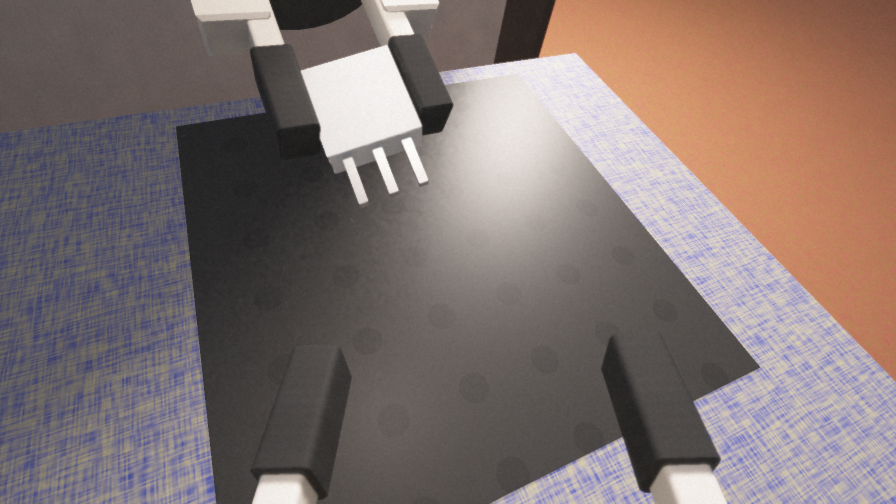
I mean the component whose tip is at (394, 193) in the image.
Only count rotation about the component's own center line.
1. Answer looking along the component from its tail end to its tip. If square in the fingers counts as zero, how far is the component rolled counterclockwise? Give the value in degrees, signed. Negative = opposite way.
-14.8
